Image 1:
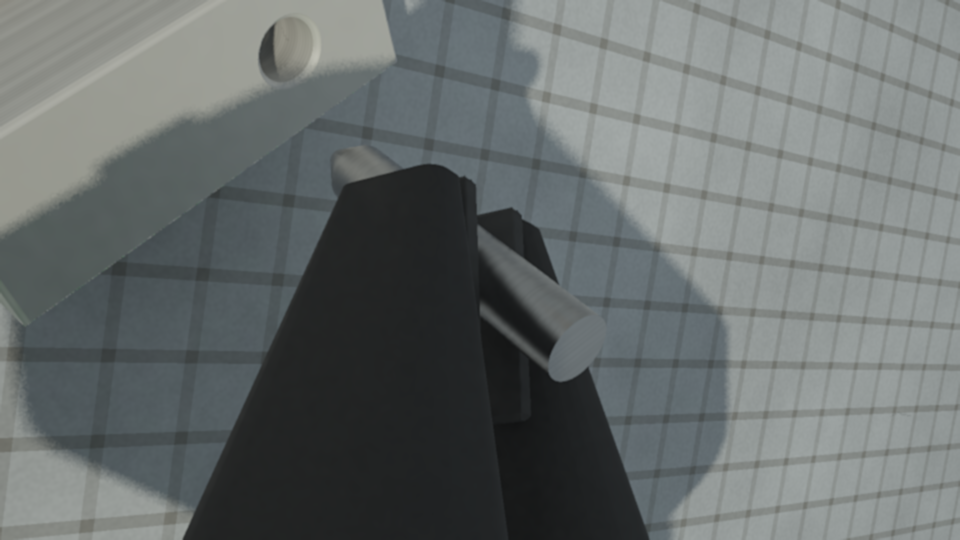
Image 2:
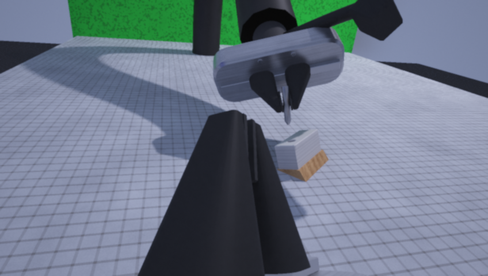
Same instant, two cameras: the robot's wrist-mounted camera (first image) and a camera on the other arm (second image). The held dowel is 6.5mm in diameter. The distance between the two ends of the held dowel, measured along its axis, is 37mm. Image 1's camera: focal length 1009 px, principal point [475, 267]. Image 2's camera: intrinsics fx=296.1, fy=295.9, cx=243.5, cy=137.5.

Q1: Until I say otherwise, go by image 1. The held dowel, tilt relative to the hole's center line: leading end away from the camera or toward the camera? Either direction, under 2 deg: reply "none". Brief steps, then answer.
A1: Leading end at [338, 157]
30 mm back along its center line: [521, 304]
If it were straight, that would be at [555, 281]
The difference has a component of 16.0 px toward the camera
At about 5.59 px/mm, that's 16.0 / 5.59 = 2.9 mm
Its rear end leans asin(2.9 / 30) = 6° that way, so its leading end points away from the camera
Final answer: Away
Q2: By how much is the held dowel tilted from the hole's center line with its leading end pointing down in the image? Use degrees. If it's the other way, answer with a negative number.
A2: -6
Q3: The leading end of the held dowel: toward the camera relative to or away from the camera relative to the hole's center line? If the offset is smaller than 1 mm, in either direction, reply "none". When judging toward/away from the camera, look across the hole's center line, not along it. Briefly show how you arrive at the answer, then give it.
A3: Image 1: leading end at [338, 157], hole at [290, 51]
Image 2: leading end at [288, 124], hole at [291, 140]
Let g be the gap along the axis, d the offset away from image 1's camera, and s the offset downward in image 1
s ≈ 7.7 mm
In image 1 it looks 9.0 mm out along the axis: 0.67 g + 0.74 d - 0.04 s = 9.0
In image 2 it looks 16.0 mm out along the axis: 0.97 g - 0.03 d + 0.25 s = 16.0
Solving: g = 14.5 mm, d = -0.5 mm
Final answer: none
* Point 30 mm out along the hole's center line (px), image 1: [481, 147]
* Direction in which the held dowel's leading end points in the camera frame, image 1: [-0.62, -0.49, 0.61]
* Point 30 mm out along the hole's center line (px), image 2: [285, 110]
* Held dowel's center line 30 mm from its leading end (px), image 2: [285, 93]
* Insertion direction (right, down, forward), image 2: [0.21, 0.95, 0.21]
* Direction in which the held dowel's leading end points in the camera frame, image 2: [0.11, 0.99, 0.12]
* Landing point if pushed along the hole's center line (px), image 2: [290, 138]
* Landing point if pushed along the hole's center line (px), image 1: [255, 110]
